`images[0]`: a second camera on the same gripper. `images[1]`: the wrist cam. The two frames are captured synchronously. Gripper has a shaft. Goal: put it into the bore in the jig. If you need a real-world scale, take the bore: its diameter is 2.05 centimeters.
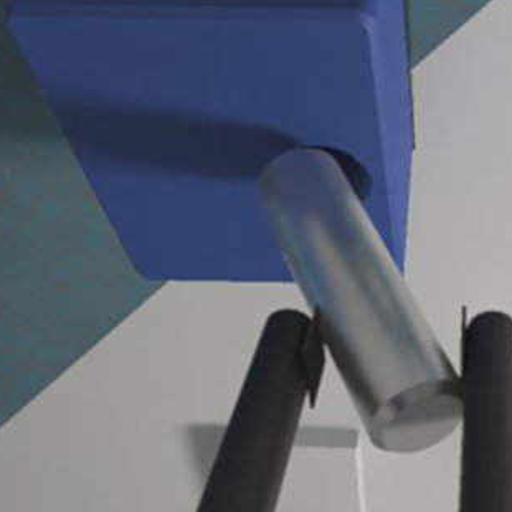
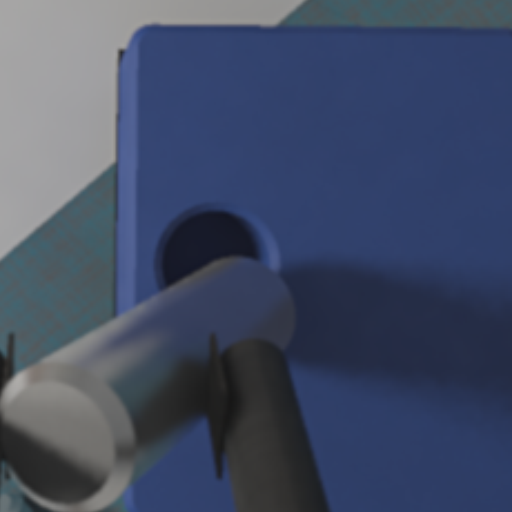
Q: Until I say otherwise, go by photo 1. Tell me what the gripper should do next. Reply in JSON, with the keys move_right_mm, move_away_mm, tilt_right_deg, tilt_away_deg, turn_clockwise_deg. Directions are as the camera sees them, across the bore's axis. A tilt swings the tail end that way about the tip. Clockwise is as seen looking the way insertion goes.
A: {"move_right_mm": 6.0, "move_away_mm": 6.3, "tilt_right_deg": -23, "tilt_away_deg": 15, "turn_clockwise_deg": 0}
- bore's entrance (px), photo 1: (323, 179)
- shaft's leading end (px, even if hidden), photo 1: (296, 180)
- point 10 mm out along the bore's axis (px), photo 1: (318, 212)
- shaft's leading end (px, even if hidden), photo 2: (244, 309)
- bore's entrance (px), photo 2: (216, 265)
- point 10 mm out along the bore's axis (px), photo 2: (223, 269)
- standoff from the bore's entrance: 6.9 mm
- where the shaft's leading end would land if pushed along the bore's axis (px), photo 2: (239, 305)
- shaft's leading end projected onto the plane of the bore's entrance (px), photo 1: (300, 158)
